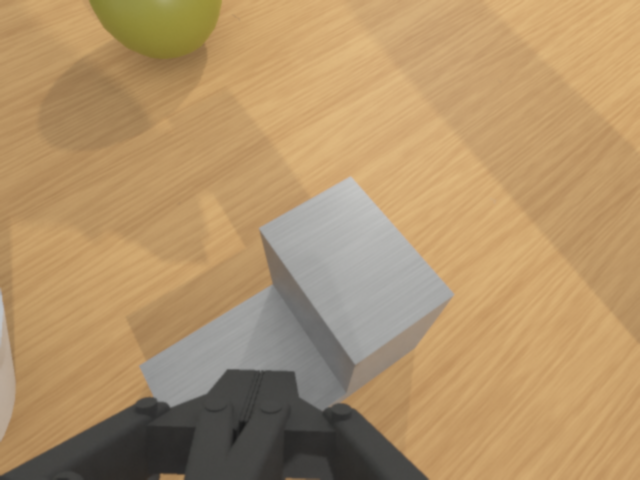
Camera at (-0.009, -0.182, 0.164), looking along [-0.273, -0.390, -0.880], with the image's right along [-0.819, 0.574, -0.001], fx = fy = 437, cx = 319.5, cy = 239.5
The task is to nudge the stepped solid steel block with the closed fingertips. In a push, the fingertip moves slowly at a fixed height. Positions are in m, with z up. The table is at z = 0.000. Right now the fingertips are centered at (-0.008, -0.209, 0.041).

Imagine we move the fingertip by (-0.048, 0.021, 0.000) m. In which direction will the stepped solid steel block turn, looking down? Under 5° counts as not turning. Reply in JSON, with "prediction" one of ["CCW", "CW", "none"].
{"prediction": "CCW"}

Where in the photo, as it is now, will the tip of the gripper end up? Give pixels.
(444, 351)

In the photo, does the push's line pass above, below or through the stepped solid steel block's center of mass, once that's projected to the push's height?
Below it

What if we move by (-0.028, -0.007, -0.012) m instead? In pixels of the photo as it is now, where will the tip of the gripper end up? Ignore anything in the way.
(328, 323)
